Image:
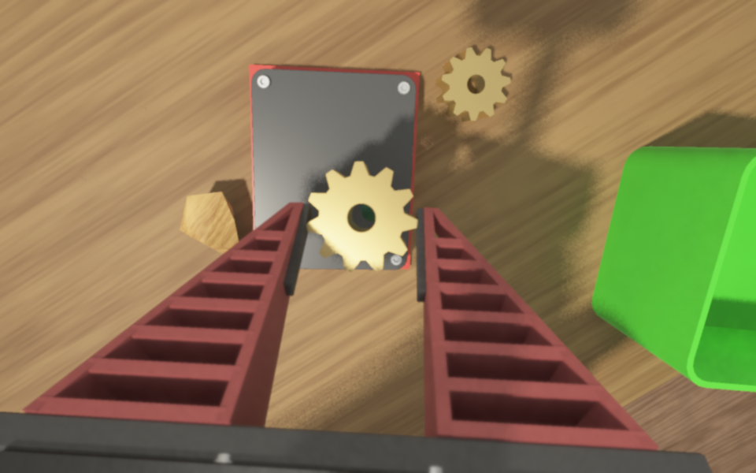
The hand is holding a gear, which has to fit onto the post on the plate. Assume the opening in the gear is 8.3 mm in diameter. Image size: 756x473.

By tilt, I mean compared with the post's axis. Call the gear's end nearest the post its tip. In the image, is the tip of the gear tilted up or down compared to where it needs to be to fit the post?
down

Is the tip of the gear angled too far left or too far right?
Too far right

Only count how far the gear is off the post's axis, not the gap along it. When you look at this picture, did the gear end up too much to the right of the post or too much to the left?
left

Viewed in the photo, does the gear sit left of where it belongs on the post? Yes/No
Yes

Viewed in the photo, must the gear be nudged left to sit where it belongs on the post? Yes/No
No
